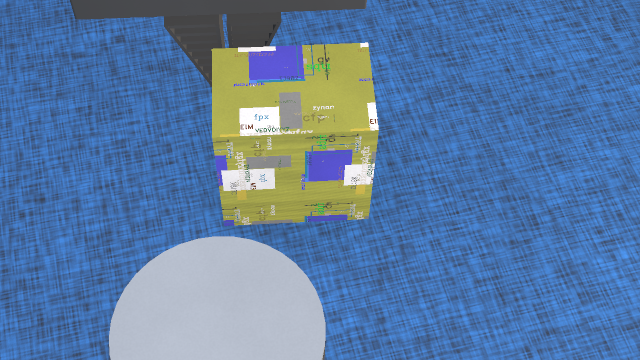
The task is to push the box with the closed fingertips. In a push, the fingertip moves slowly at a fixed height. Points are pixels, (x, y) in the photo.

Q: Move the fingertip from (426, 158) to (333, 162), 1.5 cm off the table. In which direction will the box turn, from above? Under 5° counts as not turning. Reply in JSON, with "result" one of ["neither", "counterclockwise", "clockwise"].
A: {"result": "neither"}
